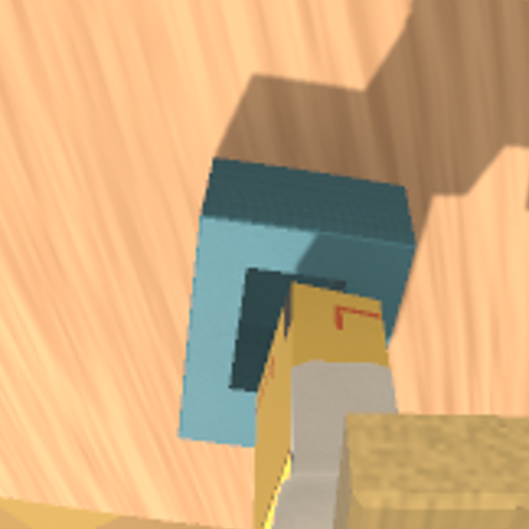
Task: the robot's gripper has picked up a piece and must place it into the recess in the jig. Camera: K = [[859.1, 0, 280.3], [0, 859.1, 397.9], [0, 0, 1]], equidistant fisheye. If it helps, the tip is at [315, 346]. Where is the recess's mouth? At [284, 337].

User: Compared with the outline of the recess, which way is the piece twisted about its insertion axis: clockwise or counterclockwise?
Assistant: It's twisted clockwise.

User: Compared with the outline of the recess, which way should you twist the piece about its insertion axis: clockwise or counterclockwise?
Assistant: Twist it counterclockwise.

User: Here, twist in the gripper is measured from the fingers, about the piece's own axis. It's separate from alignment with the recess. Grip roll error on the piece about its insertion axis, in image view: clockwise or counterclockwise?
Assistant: clockwise

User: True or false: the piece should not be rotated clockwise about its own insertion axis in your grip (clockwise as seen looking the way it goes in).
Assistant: True

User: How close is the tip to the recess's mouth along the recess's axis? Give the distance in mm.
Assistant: 1 mm

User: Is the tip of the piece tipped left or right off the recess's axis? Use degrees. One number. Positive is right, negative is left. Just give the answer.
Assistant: -2

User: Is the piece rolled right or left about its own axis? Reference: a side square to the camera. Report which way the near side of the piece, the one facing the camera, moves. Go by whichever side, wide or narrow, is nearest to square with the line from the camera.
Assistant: Right

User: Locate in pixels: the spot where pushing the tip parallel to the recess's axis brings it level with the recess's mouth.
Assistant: [315, 341]

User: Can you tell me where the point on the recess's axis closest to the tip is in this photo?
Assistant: [284, 342]

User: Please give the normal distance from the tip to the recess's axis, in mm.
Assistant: 5 mm
